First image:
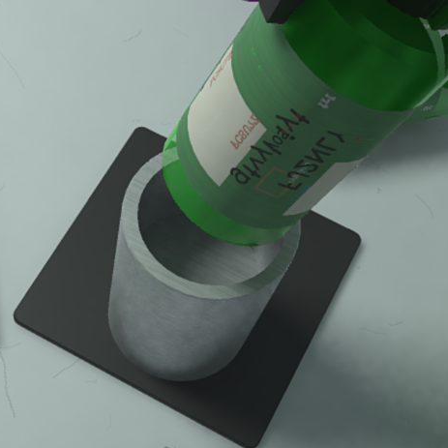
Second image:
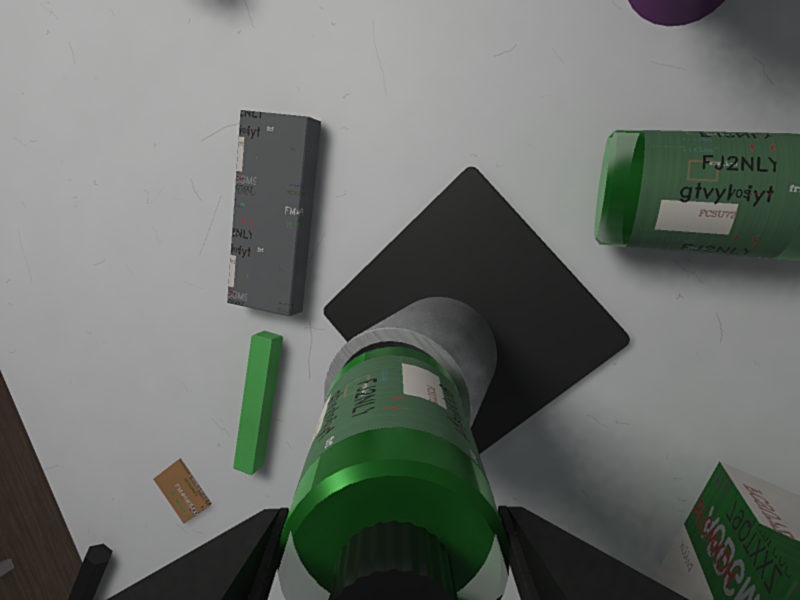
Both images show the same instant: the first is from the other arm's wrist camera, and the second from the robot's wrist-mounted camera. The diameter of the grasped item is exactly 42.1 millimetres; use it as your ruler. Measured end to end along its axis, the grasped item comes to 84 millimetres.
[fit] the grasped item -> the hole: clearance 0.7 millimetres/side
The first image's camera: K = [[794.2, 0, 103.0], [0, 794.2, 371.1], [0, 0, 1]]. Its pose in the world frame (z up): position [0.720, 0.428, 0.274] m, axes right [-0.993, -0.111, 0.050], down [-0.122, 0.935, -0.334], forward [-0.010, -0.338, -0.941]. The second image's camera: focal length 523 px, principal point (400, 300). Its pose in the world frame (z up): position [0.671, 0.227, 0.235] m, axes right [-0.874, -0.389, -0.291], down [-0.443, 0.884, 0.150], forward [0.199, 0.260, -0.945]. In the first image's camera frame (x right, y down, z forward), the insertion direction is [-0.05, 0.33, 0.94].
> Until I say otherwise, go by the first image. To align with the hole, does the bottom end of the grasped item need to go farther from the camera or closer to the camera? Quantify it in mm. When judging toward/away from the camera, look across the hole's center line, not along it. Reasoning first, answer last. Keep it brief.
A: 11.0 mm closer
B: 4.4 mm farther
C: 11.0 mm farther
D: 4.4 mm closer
The first image: leading end at (227, 183), hole at (211, 218)
The second image: leading end at (393, 409), hole at (394, 403)
Let g be the gap along the axis, d the offset away from the first image's camera, and s the offset to the right in the first image
s ≈ 1.2 mm
In the first image it looks 10.2 mm out along the axis: 0.53 g + 0.85 d = 10.2
In the second image it looks 1.6 mm out along the axis: 0.45 g - 0.89 d - 0.03 s = 1.6
Solving: g = 12.3 mm, d = 4.4 mm
Answer: D
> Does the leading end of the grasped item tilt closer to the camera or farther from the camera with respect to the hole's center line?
Closer
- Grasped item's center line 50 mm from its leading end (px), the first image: (336, 56)
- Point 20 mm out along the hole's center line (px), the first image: (225, 179)
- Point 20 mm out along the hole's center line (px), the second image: (374, 426)
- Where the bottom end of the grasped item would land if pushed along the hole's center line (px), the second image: (404, 397)
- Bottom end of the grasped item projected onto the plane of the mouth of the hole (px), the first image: (219, 207)
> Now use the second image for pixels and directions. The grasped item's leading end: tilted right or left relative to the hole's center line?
Left
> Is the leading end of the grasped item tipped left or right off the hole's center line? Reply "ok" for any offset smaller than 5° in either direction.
Left
